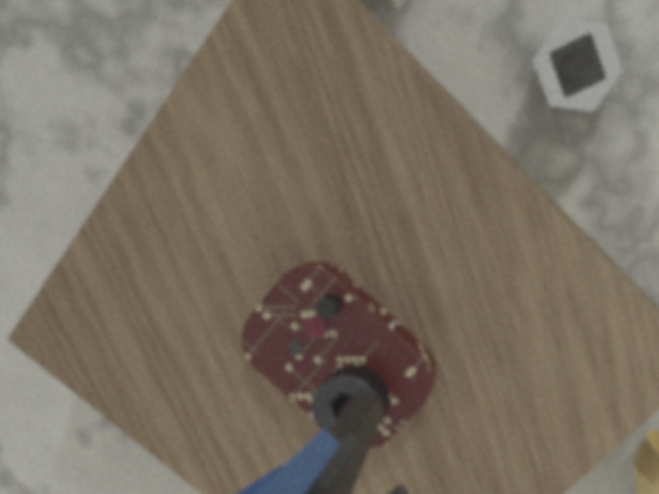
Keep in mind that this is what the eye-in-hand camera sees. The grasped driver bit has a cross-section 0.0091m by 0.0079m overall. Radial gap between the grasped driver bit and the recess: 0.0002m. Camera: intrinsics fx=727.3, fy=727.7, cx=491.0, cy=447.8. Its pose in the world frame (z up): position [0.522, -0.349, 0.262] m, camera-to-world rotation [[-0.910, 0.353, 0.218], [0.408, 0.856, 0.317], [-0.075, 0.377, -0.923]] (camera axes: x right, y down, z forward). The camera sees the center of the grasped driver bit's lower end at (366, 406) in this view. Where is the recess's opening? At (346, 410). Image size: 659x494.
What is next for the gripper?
Swing the grasped driver bit's back end 3° left and 3° toward the top of the picture, pivoting on its tip. Roll it 4° counterclockwise, as seen from its back end. Move the grasped driver bit 13.0 mm left and 11.1 mm toward the bottom of the picture. Then guide it straight in.
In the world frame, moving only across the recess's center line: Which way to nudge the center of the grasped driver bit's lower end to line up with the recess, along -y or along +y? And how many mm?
+y, 4.8 mm
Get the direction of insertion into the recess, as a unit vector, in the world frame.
[0.00, 0.00, -1.00]
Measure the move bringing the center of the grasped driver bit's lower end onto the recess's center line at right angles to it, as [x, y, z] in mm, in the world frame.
[16.4, 4.8, 0.0]
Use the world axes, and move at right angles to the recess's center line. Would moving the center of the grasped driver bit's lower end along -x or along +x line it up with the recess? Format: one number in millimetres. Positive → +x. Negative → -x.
16.4
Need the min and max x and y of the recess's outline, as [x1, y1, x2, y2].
[329, 395, 362, 425]
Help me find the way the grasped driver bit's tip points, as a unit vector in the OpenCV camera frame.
[0.02, -0.43, 0.90]
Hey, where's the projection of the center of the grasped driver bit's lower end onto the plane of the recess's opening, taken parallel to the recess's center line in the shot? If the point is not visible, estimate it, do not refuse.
(390, 372)
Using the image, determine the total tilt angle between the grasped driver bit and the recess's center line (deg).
4°
